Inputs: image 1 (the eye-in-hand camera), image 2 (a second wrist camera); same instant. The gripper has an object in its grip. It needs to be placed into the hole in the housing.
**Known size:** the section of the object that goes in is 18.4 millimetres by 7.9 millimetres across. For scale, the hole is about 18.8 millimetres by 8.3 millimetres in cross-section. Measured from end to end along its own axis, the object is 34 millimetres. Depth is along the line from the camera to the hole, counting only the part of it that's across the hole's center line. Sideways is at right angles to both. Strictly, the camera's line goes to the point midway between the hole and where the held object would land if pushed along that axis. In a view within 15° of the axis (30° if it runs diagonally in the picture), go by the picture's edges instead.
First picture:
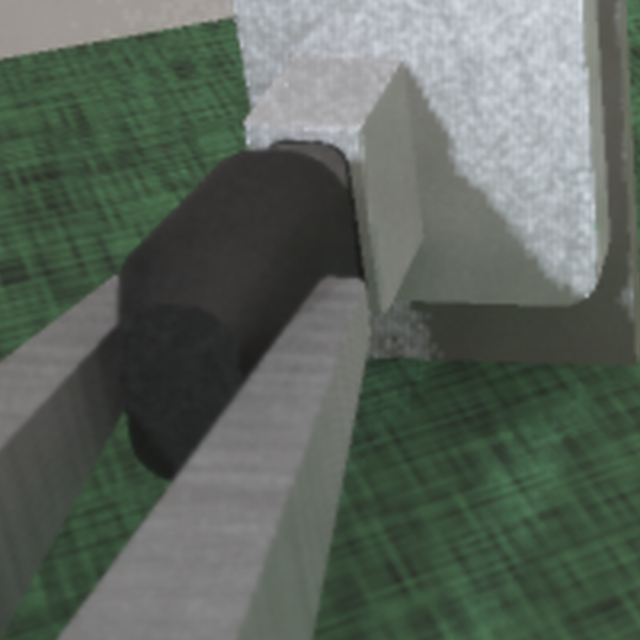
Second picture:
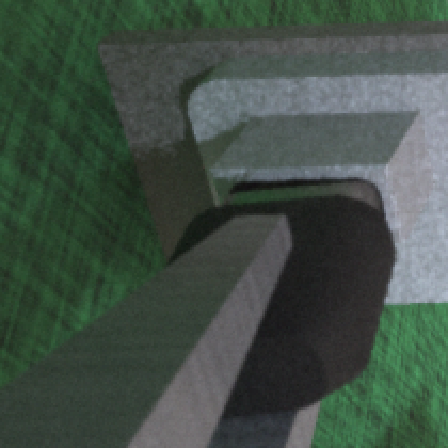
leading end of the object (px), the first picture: (311, 229)
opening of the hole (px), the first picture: (316, 223)
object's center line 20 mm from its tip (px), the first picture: (242, 319)
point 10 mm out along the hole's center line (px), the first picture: (283, 277)
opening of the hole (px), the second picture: (308, 208)
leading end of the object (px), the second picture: (305, 213)
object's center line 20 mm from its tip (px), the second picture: (270, 303)
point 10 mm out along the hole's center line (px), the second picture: (280, 250)
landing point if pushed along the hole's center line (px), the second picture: (308, 208)
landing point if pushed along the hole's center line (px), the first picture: (316, 222)
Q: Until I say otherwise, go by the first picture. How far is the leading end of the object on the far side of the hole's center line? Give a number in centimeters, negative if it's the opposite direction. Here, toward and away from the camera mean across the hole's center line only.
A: 0.00
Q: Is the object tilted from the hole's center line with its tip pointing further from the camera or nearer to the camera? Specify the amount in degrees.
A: further, 7°
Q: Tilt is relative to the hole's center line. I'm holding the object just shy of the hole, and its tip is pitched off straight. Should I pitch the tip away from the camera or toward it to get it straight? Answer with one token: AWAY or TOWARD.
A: TOWARD
